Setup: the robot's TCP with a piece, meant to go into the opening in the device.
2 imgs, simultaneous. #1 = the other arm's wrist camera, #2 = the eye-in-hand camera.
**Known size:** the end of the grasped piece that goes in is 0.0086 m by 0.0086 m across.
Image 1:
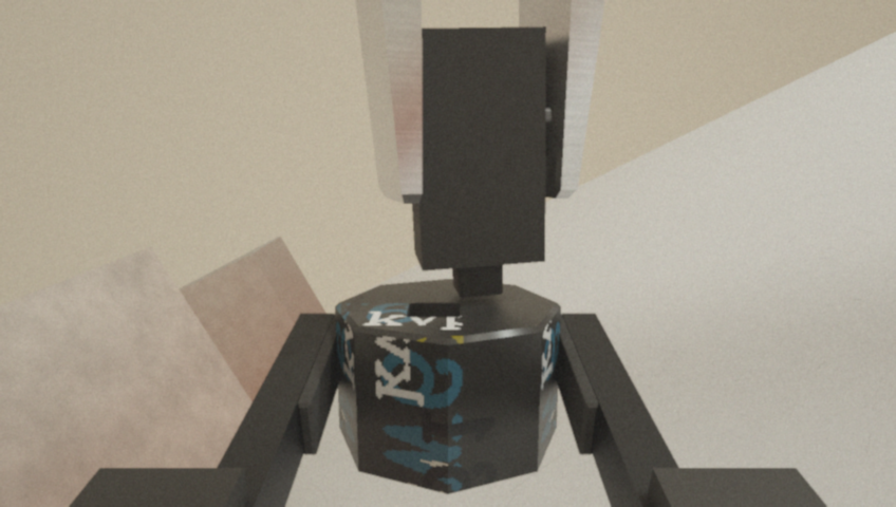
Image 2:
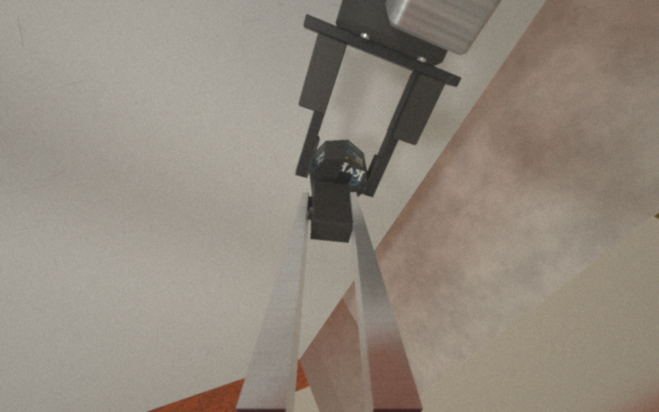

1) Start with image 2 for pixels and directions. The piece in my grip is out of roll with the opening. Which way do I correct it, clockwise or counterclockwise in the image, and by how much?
Clockwise, by 9°.
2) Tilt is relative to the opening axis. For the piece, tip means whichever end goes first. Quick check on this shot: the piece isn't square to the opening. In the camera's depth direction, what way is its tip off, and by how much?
Away from the camera, 2°
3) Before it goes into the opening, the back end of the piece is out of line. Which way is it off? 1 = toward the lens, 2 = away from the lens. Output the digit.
1
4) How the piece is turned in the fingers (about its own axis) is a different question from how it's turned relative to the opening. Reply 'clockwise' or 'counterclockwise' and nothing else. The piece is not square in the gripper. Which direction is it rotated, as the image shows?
clockwise
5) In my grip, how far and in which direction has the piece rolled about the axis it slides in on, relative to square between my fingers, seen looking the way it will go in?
10° clockwise
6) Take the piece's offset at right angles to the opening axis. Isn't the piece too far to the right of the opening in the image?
No
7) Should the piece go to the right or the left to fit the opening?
It should go to the right.
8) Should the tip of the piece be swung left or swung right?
It should be swung right.
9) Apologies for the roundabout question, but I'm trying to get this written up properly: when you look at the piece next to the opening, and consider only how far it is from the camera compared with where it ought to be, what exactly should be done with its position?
Move it closer to the camera
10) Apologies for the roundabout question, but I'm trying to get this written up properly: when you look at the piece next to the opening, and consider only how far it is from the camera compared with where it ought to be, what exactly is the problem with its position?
It's too far from the camera
